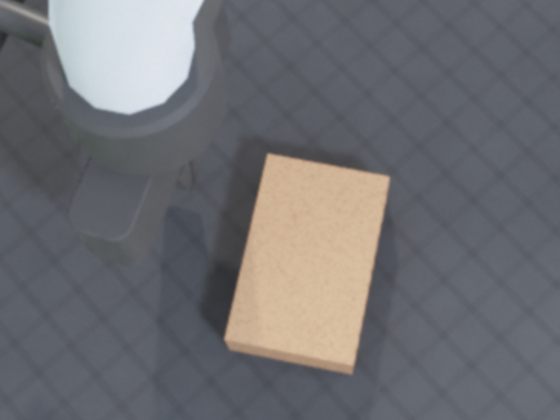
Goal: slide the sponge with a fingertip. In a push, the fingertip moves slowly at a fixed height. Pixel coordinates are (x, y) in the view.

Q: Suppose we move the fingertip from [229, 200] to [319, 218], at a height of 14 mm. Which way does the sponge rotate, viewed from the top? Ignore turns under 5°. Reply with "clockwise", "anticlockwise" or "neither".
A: clockwise
